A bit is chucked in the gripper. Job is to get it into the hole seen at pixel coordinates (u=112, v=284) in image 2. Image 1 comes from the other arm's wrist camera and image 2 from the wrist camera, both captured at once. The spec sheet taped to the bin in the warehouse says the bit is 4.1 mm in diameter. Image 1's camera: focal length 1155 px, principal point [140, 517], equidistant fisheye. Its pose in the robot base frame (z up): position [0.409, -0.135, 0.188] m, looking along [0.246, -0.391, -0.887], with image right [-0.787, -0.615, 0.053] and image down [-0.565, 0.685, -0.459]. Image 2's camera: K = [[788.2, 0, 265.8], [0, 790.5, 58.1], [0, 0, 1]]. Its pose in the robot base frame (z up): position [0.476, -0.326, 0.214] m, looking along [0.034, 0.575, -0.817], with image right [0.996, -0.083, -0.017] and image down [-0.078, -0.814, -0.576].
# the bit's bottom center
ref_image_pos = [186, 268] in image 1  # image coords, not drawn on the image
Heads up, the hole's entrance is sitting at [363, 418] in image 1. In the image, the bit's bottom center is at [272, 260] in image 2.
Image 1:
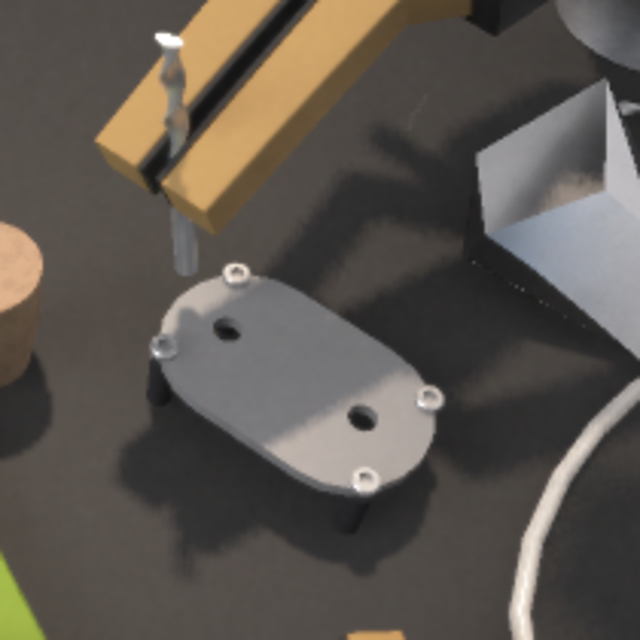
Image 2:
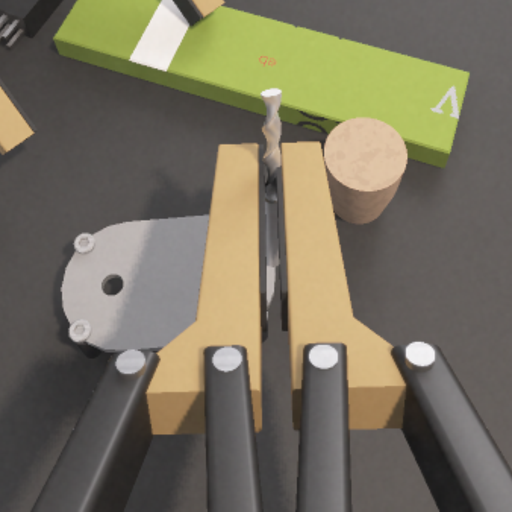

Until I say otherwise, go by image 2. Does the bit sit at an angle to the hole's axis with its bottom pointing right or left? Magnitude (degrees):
3 deg left

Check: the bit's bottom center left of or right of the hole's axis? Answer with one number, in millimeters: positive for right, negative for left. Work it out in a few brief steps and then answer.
Bottom at [272, 260], hole at [112, 284]
Gap along the axis ≈ 8.7 mm
Pushed straight in, it lands at [273, 273]
Its miss has a component of 158.4 px right
Scale that way ≈ 3.92 px/mm
Offset = 158.4 / 3.92 = 40.4 mm
So: 40.4

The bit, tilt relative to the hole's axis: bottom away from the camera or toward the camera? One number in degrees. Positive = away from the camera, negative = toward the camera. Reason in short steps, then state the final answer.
Bottom at [272, 260]
50 mm back along its center line: [271, 130]
If it were straight, that would be at [270, 168]
The difference has a component of 37.8 px away from the camera
At about 4.43 px/mm, that's 37.8 / 4.43 = 8.5 mm
Its rear end leans asin(8.5 / 50) = 10° that way, so its bottom points toward the camera
So: -10
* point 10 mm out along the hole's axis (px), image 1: [375, 387]
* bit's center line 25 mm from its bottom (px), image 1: [180, 189]
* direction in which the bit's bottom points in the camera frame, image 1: [0.07, 0.34, 0.94]
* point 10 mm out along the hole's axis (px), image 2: [105, 270]
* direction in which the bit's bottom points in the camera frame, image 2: [0.01, 0.71, 0.70]
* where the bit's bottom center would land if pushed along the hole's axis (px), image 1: [182, 297]
